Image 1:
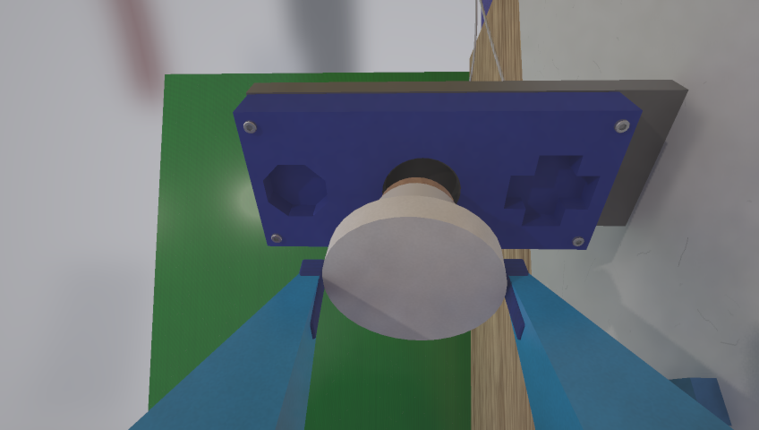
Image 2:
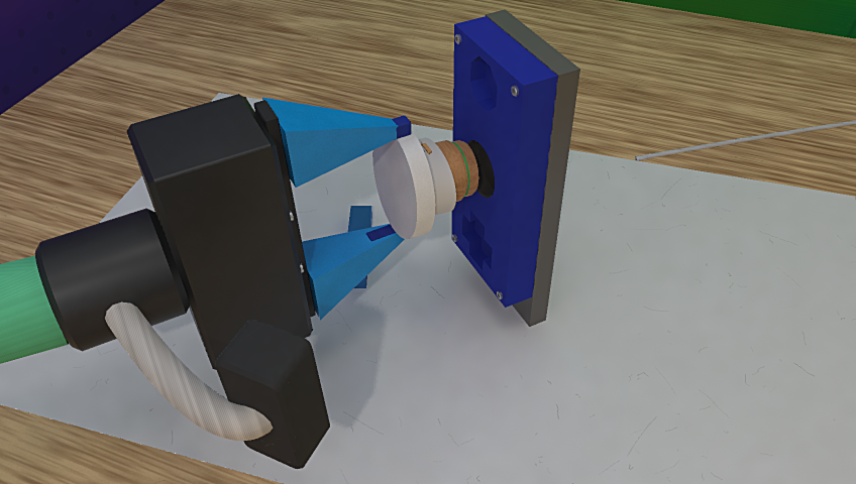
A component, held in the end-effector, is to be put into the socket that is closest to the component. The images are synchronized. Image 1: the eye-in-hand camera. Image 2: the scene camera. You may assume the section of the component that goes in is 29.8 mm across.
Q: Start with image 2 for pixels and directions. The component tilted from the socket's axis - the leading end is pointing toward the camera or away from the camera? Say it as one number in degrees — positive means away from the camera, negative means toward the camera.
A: 1
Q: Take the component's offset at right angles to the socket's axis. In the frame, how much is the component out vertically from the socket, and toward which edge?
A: 3.0 mm, toward the top edge
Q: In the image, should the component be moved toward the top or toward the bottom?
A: Bottom
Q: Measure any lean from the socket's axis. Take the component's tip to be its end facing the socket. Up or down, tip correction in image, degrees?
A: Up 4°
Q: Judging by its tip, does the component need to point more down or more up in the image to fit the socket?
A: up
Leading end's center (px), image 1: (416, 207)
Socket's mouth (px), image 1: (421, 192)
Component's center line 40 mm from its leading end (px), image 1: (412, 283)
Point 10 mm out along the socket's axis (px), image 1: (422, 206)
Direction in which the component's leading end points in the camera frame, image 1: [0.11, -0.63, 0.77]
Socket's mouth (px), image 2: (479, 169)
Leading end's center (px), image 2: (466, 167)
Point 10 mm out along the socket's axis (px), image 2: (463, 174)
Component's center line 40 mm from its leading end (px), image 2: (396, 183)
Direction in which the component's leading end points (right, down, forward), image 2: [0.91, -0.24, 0.35]
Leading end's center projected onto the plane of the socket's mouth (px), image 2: (477, 163)
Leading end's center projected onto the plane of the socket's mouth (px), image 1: (416, 197)
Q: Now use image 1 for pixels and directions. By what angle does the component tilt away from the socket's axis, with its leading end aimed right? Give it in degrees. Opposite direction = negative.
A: 4
